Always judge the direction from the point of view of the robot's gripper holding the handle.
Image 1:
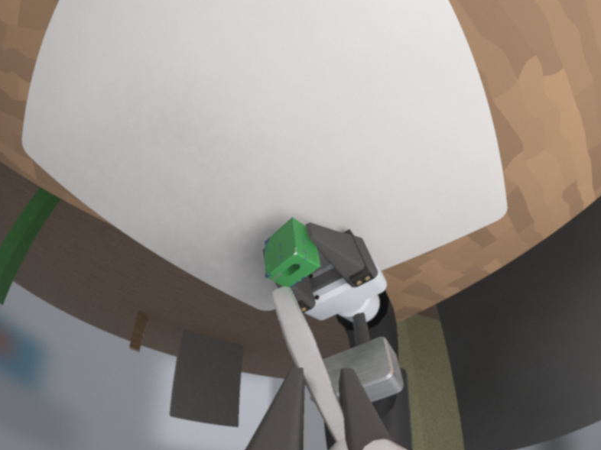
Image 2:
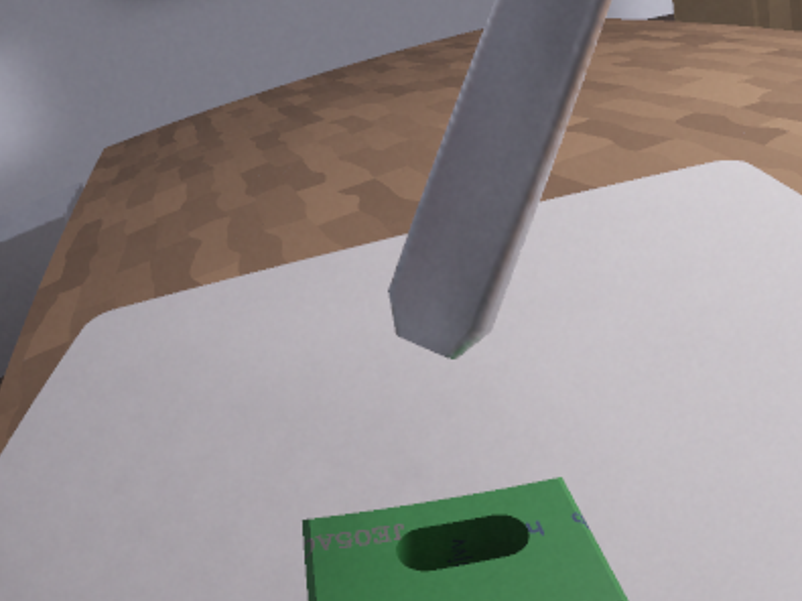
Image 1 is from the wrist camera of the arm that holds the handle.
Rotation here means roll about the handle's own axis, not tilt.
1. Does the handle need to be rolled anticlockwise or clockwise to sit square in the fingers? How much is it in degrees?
16° clockwise

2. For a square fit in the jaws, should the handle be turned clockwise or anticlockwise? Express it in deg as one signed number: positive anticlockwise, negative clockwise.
-16
